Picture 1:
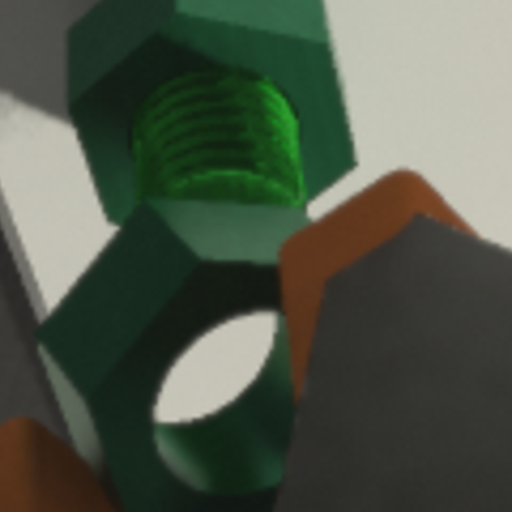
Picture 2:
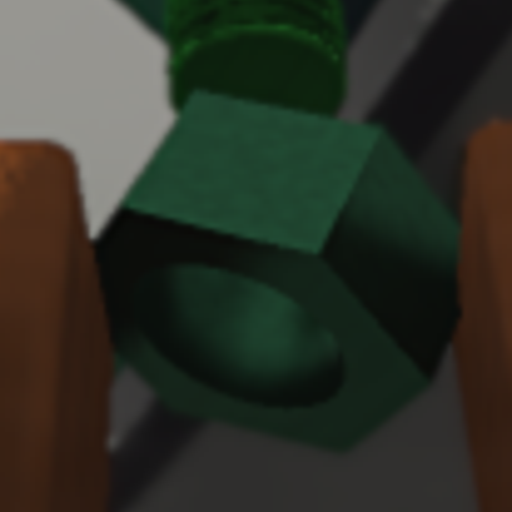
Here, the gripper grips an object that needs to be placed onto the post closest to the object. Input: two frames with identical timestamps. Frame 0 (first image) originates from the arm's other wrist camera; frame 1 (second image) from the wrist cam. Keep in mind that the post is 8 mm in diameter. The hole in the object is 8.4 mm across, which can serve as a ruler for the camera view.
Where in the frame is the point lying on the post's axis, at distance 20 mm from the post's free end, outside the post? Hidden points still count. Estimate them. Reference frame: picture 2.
x=275, y=503

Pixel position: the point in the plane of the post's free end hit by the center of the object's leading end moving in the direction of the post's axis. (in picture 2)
x=296, y=110

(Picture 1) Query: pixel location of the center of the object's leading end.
x=187, y=336

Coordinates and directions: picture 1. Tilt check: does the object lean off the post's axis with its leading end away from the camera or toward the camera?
away

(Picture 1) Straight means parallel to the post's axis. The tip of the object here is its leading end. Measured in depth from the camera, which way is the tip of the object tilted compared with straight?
Away from the camera

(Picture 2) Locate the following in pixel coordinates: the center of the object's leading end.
x=304, y=217

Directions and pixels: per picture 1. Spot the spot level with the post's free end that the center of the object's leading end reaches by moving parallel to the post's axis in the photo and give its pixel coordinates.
x=181, y=248

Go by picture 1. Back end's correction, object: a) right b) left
b

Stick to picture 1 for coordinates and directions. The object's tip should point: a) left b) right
b

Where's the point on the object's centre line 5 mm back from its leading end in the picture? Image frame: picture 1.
x=232, y=387

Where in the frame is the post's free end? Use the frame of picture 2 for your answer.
x=257, y=94

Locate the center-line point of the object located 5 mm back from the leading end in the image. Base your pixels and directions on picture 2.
x=255, y=306

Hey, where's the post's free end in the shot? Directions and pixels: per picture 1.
x=224, y=244

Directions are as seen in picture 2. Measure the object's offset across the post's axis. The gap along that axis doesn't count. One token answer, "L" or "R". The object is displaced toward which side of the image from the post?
R

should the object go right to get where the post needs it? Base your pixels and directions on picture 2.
no

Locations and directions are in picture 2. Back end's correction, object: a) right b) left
a

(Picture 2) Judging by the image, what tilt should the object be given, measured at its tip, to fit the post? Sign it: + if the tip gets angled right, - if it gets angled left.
-24°

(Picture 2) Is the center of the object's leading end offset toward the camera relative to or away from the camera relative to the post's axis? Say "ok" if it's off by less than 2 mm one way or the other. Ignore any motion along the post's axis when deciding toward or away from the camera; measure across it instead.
ok

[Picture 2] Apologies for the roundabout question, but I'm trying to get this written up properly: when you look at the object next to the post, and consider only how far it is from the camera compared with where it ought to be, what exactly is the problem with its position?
It's too far from the camera
